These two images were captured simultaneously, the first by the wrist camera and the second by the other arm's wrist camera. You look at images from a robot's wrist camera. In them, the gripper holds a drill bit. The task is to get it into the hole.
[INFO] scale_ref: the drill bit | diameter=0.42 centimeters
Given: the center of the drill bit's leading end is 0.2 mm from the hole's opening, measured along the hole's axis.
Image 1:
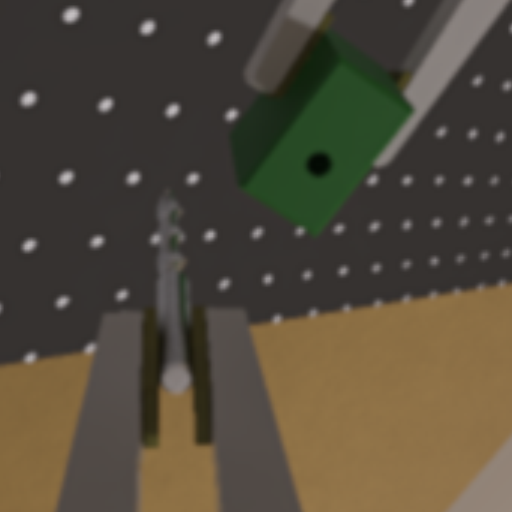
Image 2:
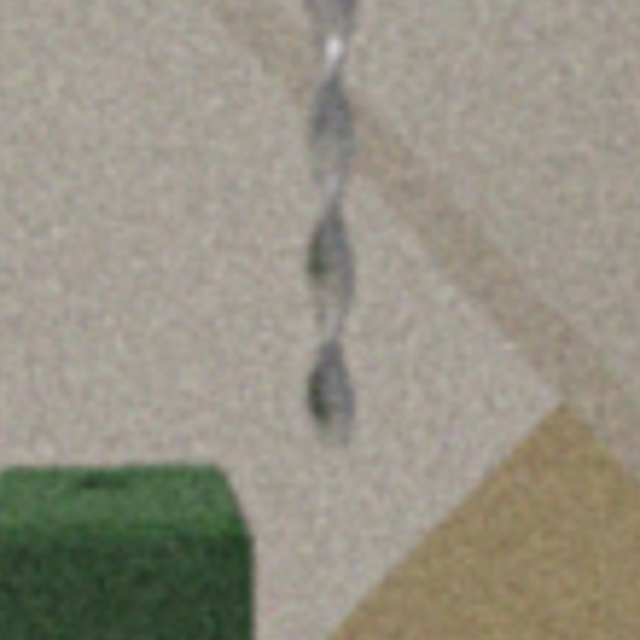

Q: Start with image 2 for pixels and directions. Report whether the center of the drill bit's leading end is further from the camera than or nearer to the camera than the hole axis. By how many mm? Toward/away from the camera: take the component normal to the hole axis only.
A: 21 mm further

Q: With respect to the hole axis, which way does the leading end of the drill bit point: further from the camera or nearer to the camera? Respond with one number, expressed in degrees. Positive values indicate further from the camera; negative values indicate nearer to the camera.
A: +1
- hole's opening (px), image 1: (319, 164)
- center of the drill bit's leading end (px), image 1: (169, 200)
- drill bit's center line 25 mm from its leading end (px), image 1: (172, 257)
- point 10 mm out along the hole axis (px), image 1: (326, 184)
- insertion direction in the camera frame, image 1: [-0.12, -0.34, 0.93]
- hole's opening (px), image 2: (105, 483)
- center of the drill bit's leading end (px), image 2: (328, 444)
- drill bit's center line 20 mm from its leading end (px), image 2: (329, 193)
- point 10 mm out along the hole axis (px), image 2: (104, 339)
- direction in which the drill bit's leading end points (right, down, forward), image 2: [0.00, 0.99, 0.11]
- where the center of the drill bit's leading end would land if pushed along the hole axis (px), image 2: (328, 446)
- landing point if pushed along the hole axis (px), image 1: (169, 199)

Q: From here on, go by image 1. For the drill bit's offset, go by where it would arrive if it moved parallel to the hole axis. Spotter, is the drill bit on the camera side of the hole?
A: No

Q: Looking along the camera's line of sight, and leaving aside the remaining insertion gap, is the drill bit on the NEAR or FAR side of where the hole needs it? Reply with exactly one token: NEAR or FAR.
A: FAR
